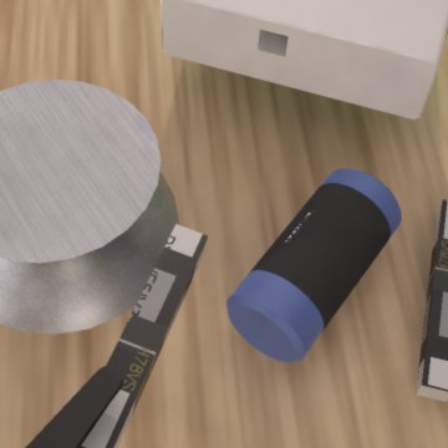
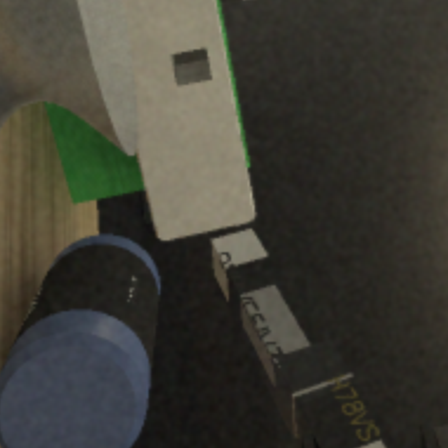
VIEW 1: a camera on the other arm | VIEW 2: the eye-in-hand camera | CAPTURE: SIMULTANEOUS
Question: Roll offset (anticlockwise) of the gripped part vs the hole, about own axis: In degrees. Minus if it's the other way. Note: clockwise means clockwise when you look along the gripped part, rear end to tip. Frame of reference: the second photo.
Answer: -5

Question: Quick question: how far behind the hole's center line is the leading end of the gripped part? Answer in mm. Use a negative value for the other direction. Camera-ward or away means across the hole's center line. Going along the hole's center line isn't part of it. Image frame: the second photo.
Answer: -0.1

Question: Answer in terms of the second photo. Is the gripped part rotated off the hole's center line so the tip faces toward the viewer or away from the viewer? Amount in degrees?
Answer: 0 degrees
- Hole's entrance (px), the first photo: (272, 43)
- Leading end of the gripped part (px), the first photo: (189, 240)
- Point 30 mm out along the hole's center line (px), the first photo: (247, 105)
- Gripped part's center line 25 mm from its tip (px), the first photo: (158, 306)
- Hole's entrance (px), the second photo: (191, 67)
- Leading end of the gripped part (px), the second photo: (237, 254)
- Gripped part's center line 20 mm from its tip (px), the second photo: (273, 318)
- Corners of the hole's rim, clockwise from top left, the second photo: (170, 54), (206, 47), (212, 79), (177, 86)
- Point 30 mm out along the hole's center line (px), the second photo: (197, 117)
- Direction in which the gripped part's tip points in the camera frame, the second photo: [-0.41, -0.33, 0.85]
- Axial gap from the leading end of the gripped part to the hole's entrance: 87.0 mm
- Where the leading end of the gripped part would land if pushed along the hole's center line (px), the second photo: (206, 64)
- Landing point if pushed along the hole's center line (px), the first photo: (274, 34)
